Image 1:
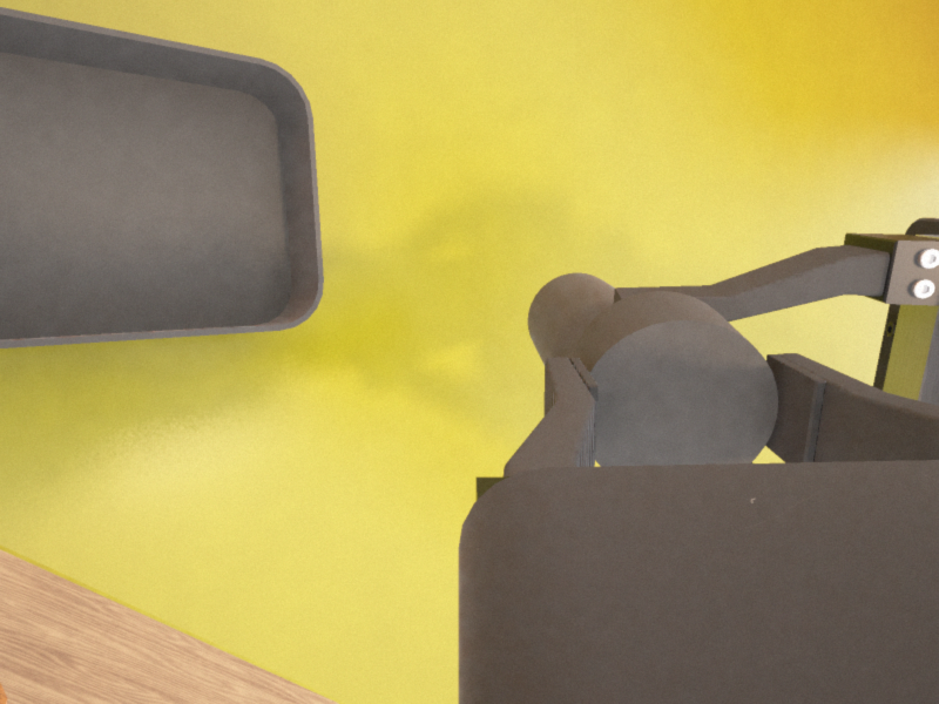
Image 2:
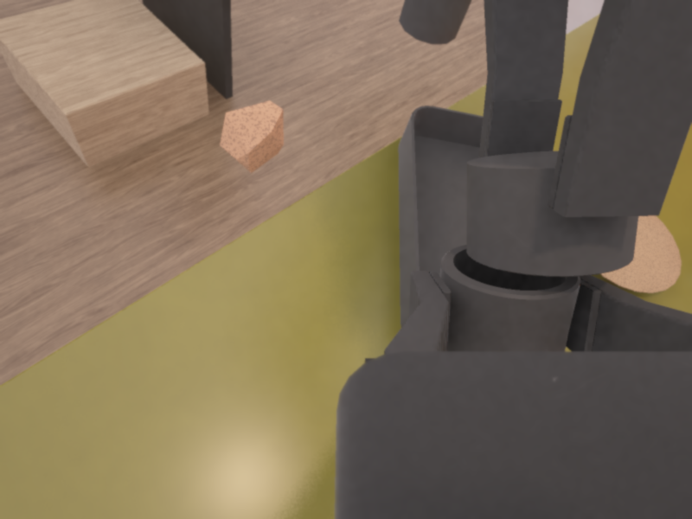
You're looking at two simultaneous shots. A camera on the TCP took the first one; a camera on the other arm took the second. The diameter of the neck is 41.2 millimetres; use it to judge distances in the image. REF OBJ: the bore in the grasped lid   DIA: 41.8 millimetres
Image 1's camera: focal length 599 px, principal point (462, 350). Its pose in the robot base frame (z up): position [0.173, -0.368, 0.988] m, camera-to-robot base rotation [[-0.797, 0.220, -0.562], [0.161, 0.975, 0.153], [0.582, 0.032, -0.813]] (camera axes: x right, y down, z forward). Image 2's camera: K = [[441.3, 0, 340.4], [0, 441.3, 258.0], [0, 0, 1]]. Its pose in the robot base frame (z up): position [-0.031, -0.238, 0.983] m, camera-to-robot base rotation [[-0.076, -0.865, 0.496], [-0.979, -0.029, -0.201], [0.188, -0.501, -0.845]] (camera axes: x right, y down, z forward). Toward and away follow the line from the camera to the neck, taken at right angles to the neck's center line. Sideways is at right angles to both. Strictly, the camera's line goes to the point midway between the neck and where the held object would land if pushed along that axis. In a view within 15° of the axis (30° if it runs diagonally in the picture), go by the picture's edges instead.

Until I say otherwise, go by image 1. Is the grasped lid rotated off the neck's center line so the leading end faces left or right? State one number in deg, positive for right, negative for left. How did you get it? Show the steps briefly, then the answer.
Leading end at (653, 369)
20 mm back along its center line: (668, 398)
If it were straight, that would be at (678, 392)
The difference has a component of 8.8 px left
At about 3.91 px/mm, that's 8.8 / 3.91 = 2.3 mm
Its tail end leans asin(2.3 / 20) = 7° that way, so its leading end points right
=> +7

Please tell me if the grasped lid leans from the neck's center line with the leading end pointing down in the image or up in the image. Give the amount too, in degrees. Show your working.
Leading end at (653, 369)
20 mm back along its center line: (668, 398)
If it were straight, that would be at (678, 392)
The difference has a component of 5.8 px down in the image
At about 3.73 px/mm, that's 5.8 / 3.73 = 1.6 mm
Its tail end leans asin(1.6 / 20) = 5° that way, so its leading end points up in the image
=> up, 5°

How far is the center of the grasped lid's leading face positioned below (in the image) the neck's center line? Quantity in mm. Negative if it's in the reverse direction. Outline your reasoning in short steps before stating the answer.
Leading end at (653, 369), neck at (645, 399)
Gap along the axis ≈ 4.8 mm
Pushed straight on, it lands at (648, 365)
Its miss has a component of 34.0 px up in the image
Scale that way ≈ 3.22 px/mm
Offset = 34.0 / 3.22 = 10.6 mm
=> -10.6
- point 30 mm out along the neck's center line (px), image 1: (682, 439)
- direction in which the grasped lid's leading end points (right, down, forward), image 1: [0.10, -0.33, 0.94]
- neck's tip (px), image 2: (508, 265)
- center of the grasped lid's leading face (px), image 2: (544, 251)
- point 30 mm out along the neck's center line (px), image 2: (523, 170)
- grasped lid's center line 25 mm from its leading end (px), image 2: (549, 169)
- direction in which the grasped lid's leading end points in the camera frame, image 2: [0.08, 0.95, 0.29]
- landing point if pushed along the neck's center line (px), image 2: (541, 265)

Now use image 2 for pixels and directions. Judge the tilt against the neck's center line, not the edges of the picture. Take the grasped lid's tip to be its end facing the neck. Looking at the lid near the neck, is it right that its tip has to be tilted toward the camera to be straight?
No

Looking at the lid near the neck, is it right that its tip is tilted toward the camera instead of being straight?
Yes
